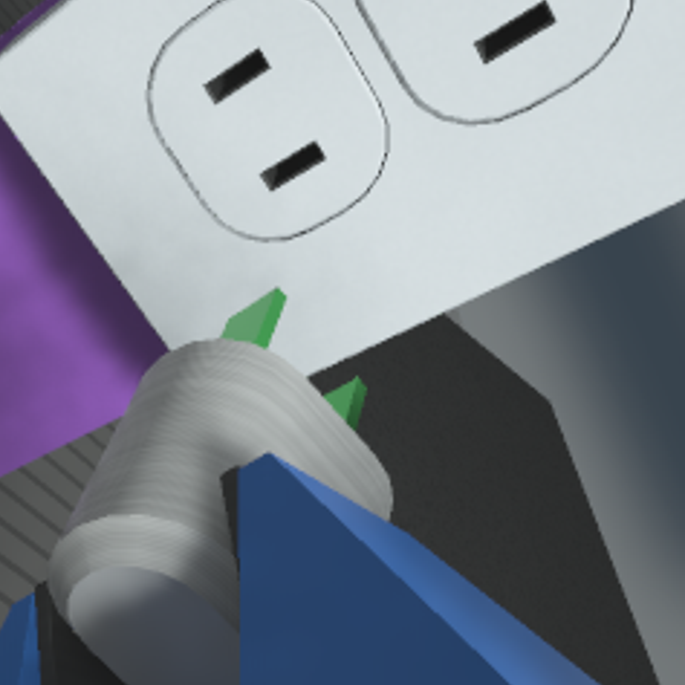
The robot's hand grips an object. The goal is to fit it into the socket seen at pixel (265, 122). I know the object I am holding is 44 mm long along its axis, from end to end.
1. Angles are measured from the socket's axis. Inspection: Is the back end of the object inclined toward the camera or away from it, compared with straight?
The back end is inclined 5° away from the camera.
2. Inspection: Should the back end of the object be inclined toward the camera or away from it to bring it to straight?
The back end should be inclined 5° toward the camera.
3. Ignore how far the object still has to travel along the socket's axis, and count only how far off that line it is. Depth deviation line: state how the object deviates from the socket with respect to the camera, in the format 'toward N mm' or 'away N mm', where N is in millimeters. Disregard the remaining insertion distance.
away 10.8 mm
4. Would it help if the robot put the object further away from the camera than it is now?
No
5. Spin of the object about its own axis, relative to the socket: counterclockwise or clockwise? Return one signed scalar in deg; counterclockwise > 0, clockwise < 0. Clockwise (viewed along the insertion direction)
+8
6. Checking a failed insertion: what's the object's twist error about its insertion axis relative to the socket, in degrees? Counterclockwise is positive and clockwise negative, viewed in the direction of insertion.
8°
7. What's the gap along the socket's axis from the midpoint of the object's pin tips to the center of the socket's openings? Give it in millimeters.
32.6 mm
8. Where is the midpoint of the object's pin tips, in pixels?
(298, 351)
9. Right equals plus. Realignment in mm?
-9.7 mm
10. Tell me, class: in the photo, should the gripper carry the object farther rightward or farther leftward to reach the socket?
It should carry it farther leftward.
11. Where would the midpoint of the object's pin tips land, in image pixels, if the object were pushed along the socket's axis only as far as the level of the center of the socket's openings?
(322, 223)
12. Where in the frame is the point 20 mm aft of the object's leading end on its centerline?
(255, 471)
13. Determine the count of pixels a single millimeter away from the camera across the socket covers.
8.6
